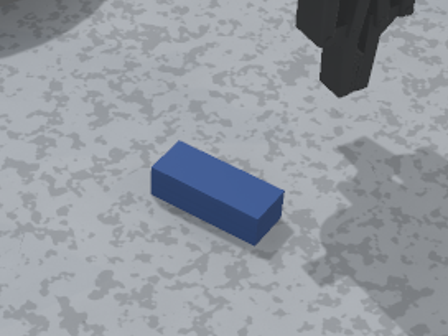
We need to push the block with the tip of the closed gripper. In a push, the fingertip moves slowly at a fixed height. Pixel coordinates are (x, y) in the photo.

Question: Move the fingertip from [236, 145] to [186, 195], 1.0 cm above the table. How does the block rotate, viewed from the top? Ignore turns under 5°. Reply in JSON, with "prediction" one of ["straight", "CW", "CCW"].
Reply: {"prediction": "CCW"}
